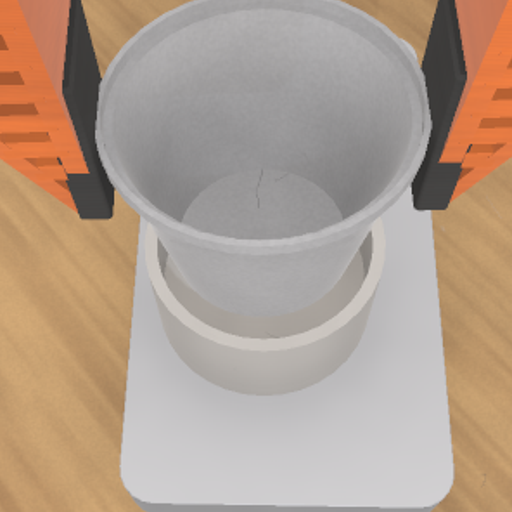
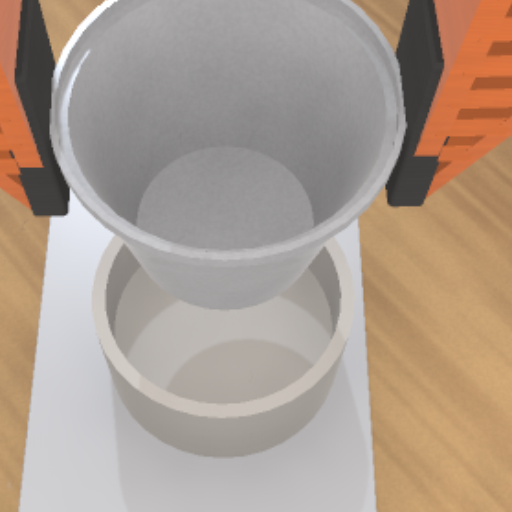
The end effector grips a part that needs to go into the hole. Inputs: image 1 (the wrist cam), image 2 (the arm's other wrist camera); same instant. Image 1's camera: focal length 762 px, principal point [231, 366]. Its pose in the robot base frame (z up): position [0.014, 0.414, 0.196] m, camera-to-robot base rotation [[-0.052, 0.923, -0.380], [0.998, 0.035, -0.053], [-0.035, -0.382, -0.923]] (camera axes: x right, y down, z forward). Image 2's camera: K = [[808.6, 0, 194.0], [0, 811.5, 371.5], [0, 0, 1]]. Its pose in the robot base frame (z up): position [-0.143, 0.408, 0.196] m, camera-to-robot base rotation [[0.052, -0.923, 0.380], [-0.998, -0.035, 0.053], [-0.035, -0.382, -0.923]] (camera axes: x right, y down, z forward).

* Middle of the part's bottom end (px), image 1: [262, 239]
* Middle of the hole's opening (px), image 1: [264, 240]
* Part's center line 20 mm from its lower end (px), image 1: [261, 168]
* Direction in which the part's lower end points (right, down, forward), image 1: [0.04, 0.43, 0.90]
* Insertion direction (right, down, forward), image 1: [0.04, 0.38, 0.92]
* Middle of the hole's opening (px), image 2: [222, 293]
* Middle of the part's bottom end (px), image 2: [224, 224]
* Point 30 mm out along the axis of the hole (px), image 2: [221, 201]
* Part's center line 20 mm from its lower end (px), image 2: [225, 159]
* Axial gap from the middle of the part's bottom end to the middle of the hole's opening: 12.3 mm
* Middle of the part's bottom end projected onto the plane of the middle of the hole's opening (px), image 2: [224, 259]
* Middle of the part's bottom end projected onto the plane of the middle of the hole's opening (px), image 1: [262, 271]
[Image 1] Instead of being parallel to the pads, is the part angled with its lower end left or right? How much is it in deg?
0°
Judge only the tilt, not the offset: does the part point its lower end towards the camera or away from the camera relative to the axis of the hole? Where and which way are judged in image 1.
Towards
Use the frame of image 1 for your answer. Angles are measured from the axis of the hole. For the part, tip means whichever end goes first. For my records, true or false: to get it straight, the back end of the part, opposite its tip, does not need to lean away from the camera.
True
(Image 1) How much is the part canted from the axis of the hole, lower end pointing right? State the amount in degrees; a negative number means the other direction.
0
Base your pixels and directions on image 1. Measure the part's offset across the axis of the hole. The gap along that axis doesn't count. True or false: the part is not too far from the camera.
True
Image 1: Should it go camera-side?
No.
